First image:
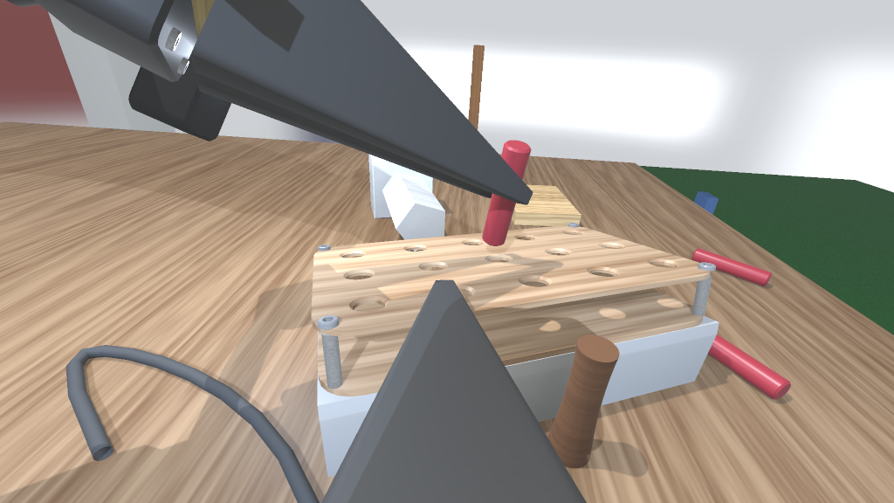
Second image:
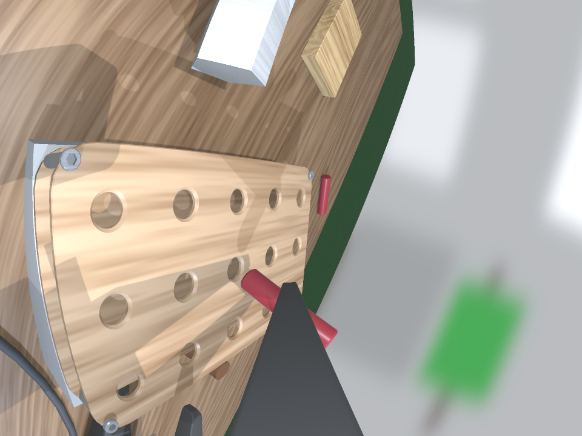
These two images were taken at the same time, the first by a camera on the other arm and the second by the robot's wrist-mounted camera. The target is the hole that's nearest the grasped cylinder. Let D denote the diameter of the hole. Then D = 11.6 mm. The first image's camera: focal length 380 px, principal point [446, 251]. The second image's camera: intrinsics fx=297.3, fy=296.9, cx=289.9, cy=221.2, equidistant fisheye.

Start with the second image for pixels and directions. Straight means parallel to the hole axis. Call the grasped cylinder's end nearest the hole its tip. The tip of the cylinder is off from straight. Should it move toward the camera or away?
away
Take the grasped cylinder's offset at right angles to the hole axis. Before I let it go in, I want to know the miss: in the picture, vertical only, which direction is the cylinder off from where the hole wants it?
Down
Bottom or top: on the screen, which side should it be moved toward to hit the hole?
top
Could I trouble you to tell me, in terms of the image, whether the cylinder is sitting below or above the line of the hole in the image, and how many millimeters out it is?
Below, 2.3 mm
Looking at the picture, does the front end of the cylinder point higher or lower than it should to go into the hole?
higher
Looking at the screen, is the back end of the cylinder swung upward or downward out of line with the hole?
downward
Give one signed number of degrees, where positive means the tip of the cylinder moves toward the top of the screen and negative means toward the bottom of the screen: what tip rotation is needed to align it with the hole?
-22
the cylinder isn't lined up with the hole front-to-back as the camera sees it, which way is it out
forward, toward the camera
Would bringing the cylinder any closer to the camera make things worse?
Yes
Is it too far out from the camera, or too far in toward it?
Too far in toward the camera, 3.2 mm.
